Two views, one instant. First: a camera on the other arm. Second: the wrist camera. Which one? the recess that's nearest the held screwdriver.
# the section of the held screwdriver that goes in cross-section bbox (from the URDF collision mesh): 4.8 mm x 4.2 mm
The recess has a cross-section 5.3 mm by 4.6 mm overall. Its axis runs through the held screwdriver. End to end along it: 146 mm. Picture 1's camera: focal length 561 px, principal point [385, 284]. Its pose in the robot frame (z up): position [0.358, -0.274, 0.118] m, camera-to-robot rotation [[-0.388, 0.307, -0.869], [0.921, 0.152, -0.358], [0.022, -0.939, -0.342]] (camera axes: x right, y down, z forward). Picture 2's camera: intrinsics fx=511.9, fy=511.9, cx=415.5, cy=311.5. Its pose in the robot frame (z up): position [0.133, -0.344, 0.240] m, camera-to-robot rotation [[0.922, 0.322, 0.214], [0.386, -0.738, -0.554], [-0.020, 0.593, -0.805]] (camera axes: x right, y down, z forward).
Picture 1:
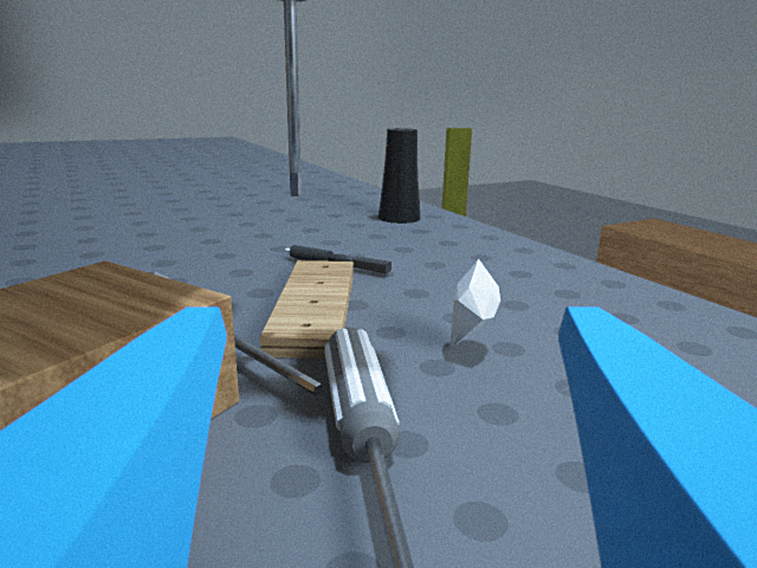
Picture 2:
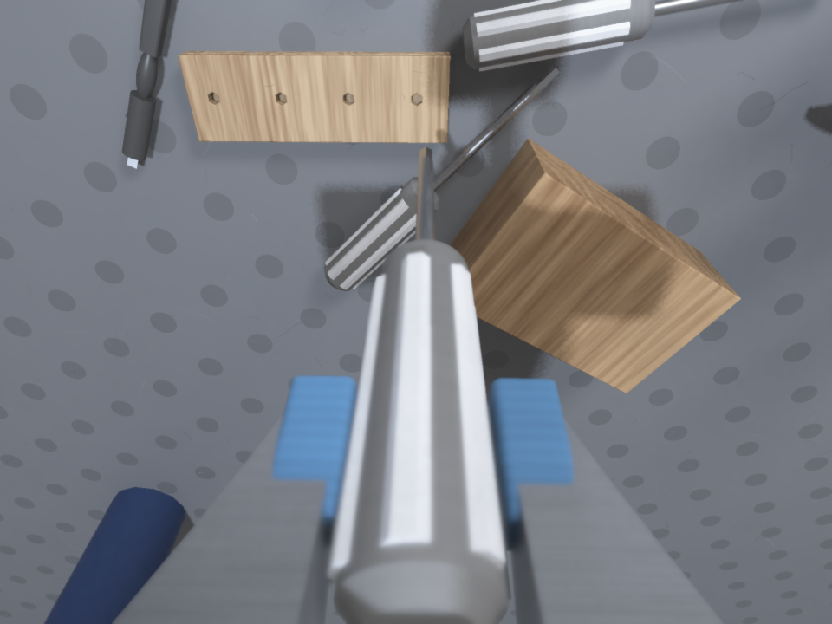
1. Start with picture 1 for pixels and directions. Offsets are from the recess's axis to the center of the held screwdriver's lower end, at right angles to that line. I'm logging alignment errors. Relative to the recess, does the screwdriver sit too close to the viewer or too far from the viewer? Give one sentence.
It sits too close to the viewer.

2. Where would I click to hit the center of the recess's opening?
[305, 324]

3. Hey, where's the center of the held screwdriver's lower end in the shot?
[296, 195]

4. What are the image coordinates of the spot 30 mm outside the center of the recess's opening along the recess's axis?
[303, 263]

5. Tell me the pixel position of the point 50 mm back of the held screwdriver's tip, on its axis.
[291, 68]

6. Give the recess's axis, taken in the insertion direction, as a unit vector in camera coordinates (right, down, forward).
[-0.02, 0.94, 0.34]

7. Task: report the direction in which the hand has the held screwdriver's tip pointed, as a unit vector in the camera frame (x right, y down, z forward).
[-0.02, 0.94, 0.34]

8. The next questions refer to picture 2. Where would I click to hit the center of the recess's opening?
[416, 100]

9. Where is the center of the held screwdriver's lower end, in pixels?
[426, 153]

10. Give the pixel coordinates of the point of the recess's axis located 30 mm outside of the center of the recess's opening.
[415, 120]

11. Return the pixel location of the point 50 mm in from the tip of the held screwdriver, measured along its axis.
[425, 220]

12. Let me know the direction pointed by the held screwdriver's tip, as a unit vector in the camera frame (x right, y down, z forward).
[0.02, -0.59, 0.80]

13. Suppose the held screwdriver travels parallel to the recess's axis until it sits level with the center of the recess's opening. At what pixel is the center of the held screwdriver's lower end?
[426, 104]

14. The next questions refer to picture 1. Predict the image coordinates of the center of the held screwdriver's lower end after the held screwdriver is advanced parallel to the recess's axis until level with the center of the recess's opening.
[300, 328]
